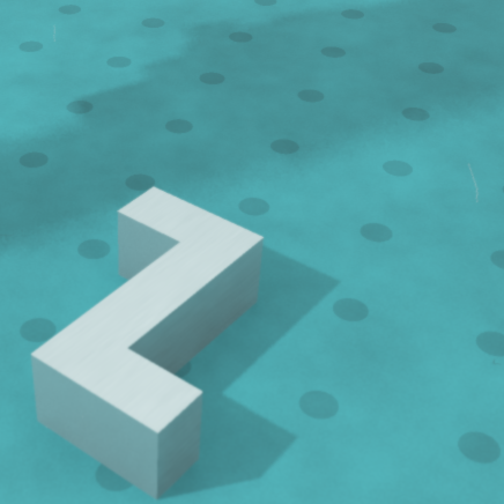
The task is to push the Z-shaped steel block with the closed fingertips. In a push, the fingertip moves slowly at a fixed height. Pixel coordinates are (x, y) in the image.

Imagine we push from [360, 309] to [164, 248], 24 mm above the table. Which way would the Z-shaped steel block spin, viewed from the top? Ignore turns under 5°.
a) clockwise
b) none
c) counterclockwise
c
